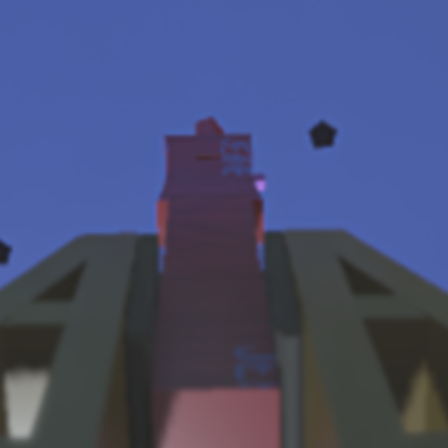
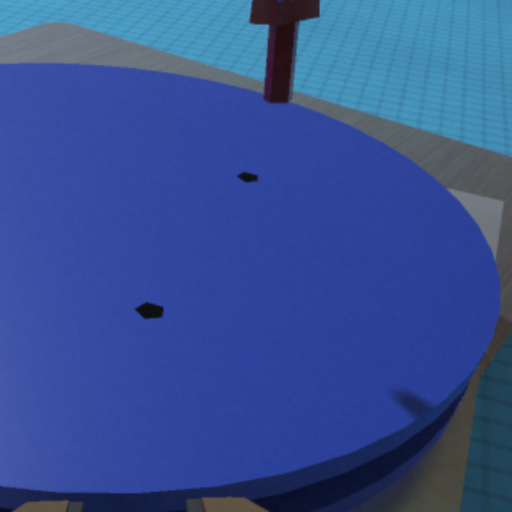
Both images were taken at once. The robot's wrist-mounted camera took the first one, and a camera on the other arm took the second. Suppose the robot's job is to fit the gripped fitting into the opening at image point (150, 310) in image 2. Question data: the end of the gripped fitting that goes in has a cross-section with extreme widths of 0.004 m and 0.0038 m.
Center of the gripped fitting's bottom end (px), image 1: (208, 130)
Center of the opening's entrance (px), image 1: (322, 135)
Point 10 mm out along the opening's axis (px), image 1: (334, 140)
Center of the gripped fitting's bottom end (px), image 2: (278, 101)
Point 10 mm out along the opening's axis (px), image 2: (157, 253)
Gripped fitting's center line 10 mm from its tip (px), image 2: (284, 22)
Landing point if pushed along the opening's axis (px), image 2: (241, 273)
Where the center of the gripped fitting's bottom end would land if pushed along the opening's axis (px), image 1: (195, 116)

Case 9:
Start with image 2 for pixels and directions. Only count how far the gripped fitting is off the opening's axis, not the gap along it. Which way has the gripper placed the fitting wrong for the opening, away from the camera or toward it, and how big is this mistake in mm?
Away from the camera, 15 mm.

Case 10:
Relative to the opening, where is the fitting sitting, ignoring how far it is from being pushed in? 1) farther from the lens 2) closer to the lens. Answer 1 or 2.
1

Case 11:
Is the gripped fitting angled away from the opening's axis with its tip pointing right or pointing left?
Right

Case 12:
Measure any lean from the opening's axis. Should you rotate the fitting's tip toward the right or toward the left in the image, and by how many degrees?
Toward the left, 7°

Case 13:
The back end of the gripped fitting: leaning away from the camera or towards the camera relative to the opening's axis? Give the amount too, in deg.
Away, 9°

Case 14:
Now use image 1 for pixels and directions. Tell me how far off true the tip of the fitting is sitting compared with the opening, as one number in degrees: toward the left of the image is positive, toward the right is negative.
-3°

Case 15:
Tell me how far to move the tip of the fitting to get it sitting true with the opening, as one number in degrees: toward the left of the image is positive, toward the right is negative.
3°
